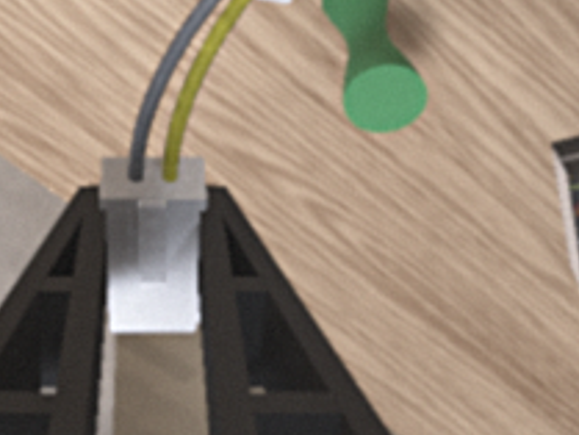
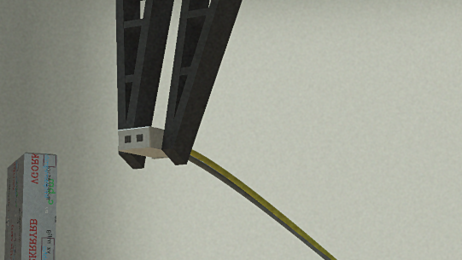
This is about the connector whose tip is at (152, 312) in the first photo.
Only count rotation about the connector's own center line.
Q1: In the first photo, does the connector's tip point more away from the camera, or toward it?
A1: Away
